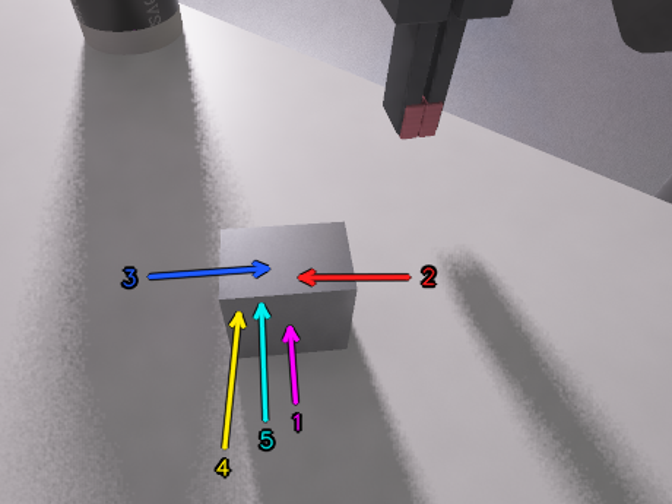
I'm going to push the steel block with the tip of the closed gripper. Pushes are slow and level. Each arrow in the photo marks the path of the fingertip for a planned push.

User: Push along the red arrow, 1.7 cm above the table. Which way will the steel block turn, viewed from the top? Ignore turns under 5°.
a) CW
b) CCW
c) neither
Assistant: b
